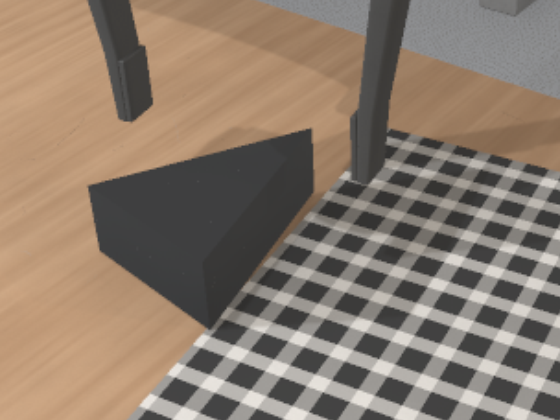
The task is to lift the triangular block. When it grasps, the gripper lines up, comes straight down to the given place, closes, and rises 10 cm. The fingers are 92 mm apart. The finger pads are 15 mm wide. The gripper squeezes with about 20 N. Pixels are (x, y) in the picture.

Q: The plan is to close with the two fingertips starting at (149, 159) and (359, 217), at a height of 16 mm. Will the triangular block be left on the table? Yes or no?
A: No
